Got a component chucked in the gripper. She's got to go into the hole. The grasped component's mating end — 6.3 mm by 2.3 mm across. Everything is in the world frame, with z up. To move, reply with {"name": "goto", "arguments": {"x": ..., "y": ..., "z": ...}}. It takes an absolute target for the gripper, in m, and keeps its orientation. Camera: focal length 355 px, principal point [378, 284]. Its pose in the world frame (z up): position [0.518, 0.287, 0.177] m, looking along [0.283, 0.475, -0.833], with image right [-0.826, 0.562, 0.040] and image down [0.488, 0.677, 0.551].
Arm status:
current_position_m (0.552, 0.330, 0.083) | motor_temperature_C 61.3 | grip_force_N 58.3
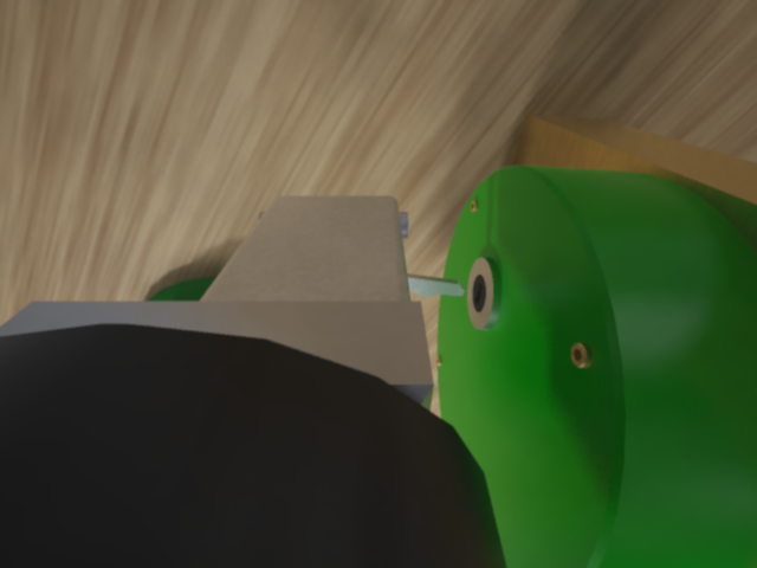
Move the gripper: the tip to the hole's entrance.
{"name": "goto", "arguments": {"x": 0.548, "y": 0.334, "z": 0.083}}
